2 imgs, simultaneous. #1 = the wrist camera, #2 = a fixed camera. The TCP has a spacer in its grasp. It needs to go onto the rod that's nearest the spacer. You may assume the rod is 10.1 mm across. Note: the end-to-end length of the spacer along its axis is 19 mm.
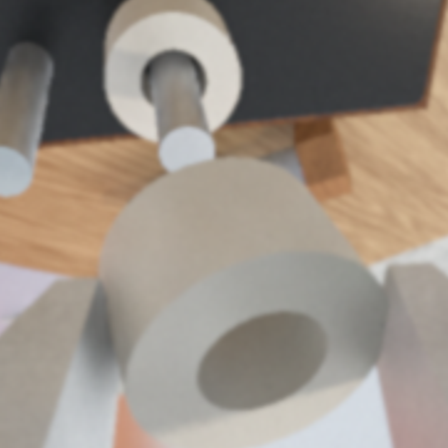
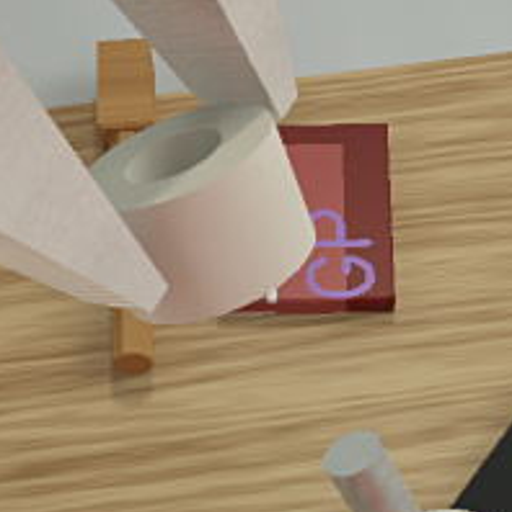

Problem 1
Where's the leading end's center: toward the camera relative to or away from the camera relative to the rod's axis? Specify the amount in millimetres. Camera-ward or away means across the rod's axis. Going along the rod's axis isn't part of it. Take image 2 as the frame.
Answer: Away, 5.1 mm

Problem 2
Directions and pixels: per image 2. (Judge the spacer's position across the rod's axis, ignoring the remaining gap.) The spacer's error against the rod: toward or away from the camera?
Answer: Away

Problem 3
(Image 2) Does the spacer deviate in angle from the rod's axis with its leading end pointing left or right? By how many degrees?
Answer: Left, 7.4°

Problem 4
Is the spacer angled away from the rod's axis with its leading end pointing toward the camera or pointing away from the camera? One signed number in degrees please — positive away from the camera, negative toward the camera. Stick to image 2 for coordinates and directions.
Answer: -5.3
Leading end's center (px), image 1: [214, 260]
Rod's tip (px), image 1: [187, 152]
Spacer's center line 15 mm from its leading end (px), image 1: [252, 339]
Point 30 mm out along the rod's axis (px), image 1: [206, 253]
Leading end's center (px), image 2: [220, 268]
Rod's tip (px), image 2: [351, 453]
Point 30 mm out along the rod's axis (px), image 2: [272, 318]
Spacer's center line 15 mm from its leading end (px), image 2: [183, 179]
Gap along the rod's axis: 39.0 mm
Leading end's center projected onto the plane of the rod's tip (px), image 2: [327, 445]
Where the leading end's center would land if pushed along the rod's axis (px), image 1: [186, 123]

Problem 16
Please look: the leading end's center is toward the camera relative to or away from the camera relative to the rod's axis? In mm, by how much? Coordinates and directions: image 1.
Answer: Toward, 5.7 mm
